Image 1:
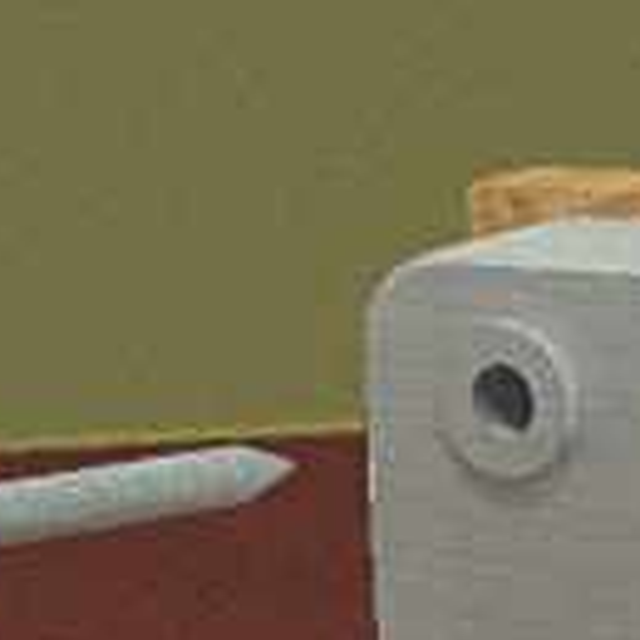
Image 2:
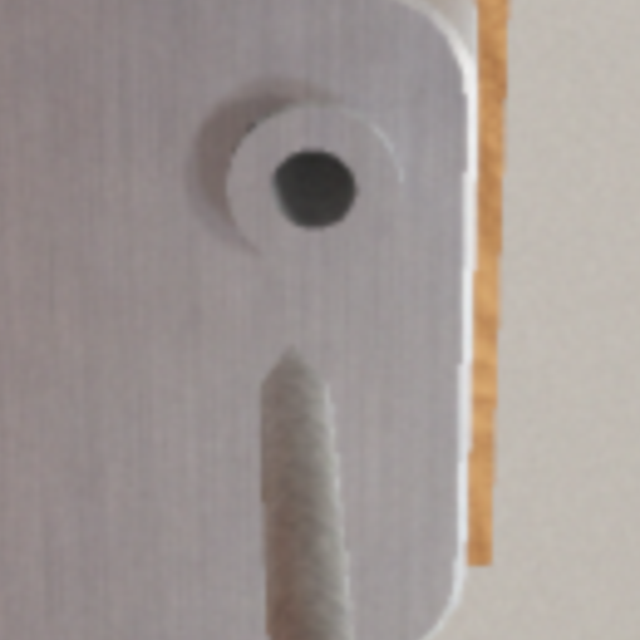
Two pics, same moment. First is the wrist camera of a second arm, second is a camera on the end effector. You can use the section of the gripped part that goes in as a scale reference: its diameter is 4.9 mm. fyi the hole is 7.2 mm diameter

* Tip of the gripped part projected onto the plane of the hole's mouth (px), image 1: (496, 397)
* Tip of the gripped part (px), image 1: (290, 465)
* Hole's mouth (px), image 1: (502, 401)
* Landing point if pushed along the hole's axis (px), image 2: (317, 182)
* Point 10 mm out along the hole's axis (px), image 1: (443, 421)
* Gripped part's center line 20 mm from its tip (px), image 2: (300, 486)
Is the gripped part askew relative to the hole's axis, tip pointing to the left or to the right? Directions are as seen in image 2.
Left
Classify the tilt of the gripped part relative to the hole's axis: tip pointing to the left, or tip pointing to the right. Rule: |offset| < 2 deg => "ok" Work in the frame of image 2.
Left
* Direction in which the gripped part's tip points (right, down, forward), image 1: [0.63, -0.10, 0.77]
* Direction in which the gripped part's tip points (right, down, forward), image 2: [-0.03, -0.37, 0.93]
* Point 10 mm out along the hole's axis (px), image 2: (306, 235)
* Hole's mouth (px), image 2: (313, 189)
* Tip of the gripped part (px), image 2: (291, 351)
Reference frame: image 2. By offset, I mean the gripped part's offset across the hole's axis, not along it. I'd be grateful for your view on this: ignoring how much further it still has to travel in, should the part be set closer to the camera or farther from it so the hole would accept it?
farther
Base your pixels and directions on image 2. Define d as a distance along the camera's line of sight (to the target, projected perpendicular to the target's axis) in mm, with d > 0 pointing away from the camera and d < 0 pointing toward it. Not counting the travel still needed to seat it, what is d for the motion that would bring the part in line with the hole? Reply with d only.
0.7
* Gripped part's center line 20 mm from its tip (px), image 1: (146, 490)
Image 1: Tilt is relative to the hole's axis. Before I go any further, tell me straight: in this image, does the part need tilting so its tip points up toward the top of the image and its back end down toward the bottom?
Yes
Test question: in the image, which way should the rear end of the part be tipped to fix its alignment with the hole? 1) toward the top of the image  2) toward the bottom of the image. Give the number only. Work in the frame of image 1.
2
